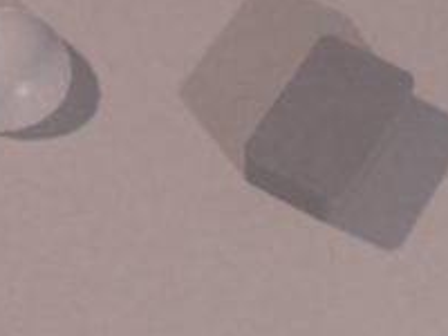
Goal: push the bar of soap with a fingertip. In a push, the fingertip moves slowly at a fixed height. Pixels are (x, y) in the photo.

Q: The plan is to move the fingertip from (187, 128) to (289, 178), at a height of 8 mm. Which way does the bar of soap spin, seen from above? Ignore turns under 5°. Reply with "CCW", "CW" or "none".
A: CCW
